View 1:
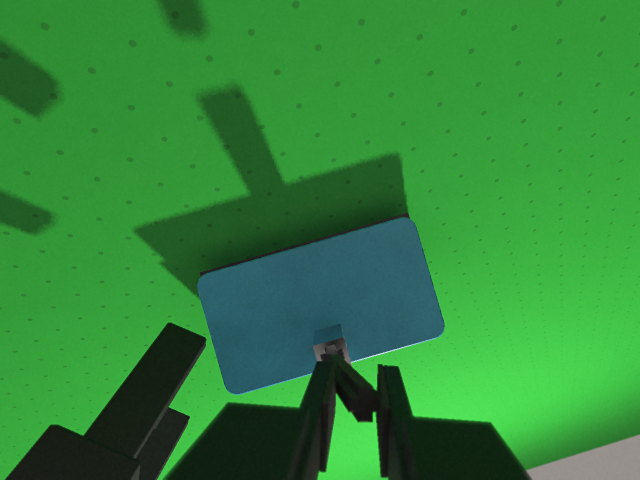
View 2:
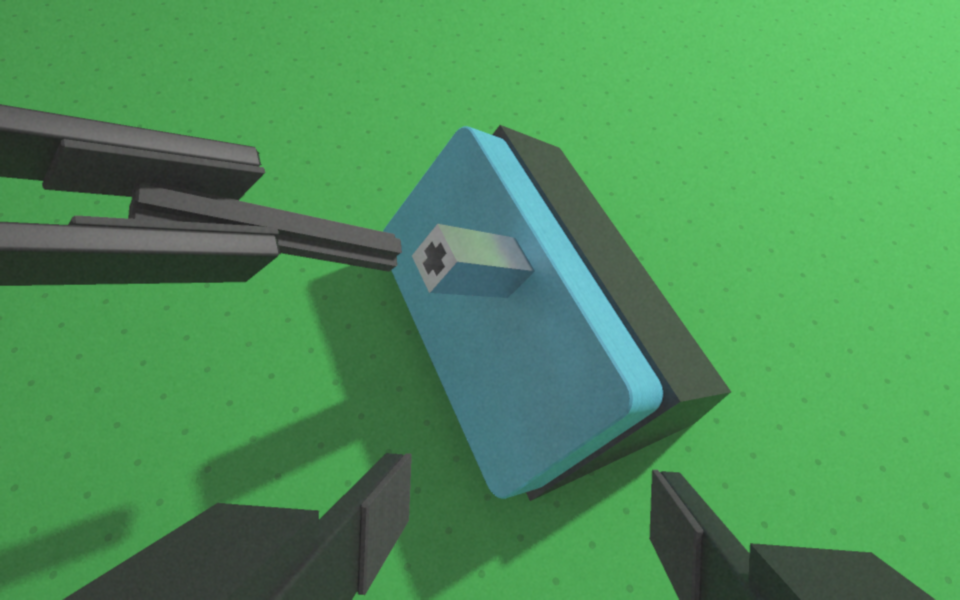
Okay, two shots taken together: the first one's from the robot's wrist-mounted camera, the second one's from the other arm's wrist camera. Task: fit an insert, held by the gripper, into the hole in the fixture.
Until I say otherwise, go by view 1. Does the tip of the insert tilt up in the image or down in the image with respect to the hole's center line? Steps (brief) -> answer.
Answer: Tip at (333, 366)
50 mm back along its center line: (363, 401)
If it were straight, that would be at (338, 422)
The difference has a component of 20.3 px up in the image
At about 4.16 px/mm, that's 20.3 / 4.16 = 4.9 mm
Its back end leans asin(4.9 / 50) = 6° that way, so its tip points down in the image
Final answer: Down
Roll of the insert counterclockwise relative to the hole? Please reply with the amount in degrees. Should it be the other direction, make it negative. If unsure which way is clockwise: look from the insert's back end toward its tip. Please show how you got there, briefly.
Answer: Across its tip, its midline runs from (323, 365) to (343, 366)
Matched to the hole, that would run from (323, 369) to (343, 362)
So it's rolled about 18° clockwise
Final answer: -18
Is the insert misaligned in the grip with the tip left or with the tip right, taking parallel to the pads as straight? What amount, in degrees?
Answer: Left, 12 degrees
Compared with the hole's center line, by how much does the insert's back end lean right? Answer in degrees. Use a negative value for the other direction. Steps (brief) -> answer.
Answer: Tip at (333, 366)
50 mm back along its center line: (363, 401)
If it were straight, that would be at (338, 422)
The difference has a component of 25.3 px right
At about 4.14 px/mm, that's 25.3 / 4.14 = 6.1 mm
Its back end leans asin(6.1 / 50) = 7° that way, so its tip points left
Final answer: 7
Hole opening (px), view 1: (332, 356)
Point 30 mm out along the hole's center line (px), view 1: (334, 380)
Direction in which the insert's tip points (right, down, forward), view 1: [-0.11, 0.11, 0.99]
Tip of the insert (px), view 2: (393, 253)
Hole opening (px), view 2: (433, 258)
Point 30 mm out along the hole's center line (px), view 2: (327, 245)
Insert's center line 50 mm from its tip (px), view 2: (152, 206)
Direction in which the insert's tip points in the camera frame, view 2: [0.78, 0.12, 0.61]
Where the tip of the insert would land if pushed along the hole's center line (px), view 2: (433, 258)
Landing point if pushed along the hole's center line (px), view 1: (332, 357)
